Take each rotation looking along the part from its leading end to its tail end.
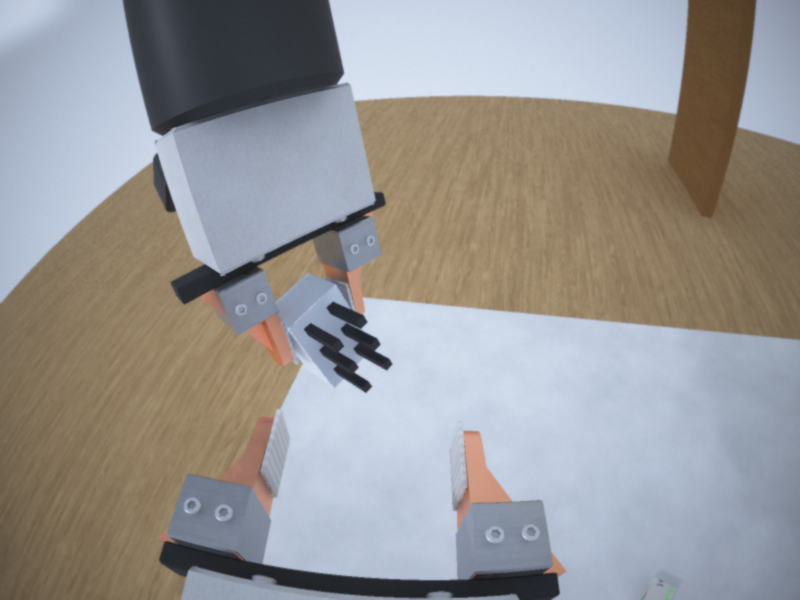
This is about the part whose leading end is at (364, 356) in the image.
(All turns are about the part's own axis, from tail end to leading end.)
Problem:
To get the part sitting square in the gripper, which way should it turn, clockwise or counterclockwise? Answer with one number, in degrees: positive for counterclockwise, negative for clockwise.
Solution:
-14.3
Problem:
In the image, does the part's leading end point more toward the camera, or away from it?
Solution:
Toward
